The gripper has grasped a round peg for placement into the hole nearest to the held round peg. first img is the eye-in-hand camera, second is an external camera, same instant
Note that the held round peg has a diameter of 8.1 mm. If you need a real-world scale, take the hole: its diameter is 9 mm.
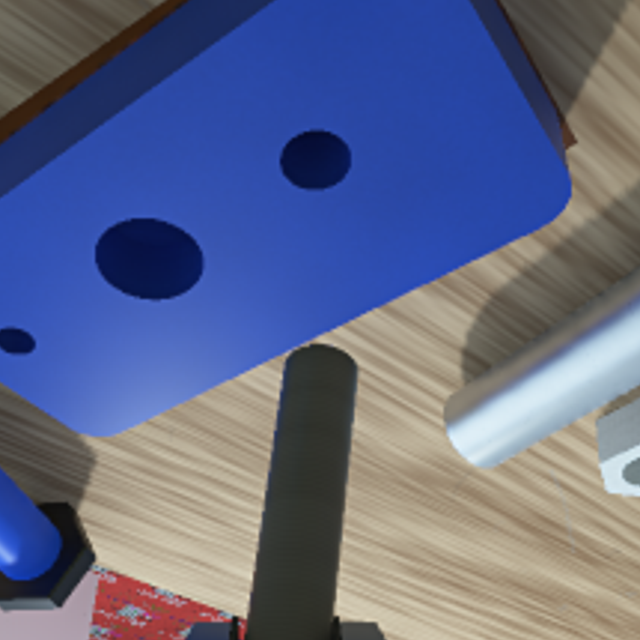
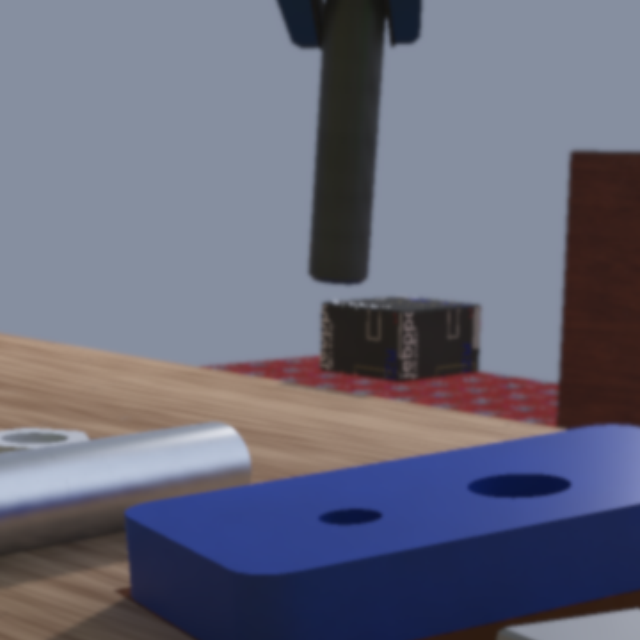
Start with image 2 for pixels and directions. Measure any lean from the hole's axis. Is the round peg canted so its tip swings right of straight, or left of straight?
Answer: Left

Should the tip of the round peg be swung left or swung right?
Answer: It should be swung right.
